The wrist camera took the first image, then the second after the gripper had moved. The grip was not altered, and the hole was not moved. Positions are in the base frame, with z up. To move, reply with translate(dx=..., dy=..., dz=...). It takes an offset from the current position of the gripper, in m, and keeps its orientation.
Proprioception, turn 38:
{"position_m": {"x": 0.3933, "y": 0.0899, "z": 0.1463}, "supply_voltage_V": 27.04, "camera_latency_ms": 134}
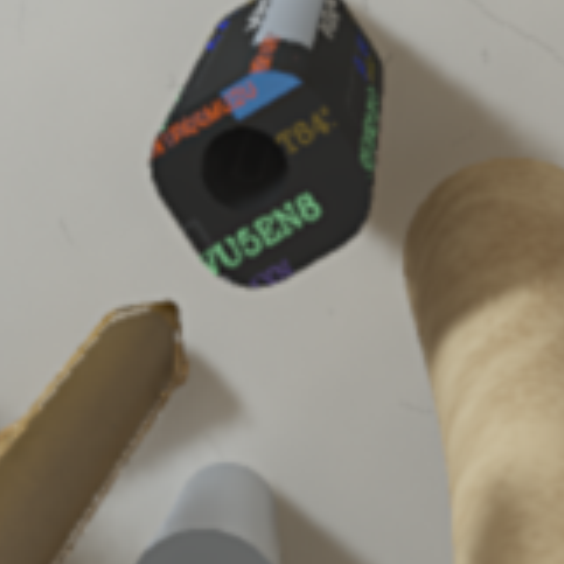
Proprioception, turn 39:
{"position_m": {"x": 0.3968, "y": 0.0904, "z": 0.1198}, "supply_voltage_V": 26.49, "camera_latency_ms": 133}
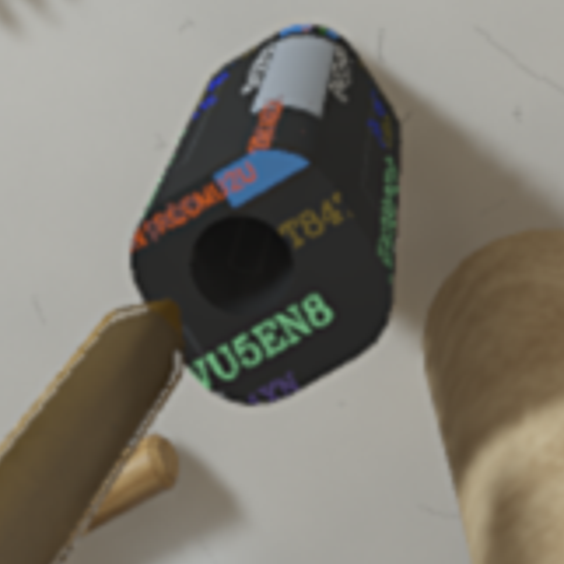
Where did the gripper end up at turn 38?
{"x": 0.3933, "y": 0.0899, "z": 0.1463}
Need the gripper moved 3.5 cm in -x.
translate(dx=-0.0350, dy=0.0000, dz=0.0000)
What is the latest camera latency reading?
133 ms
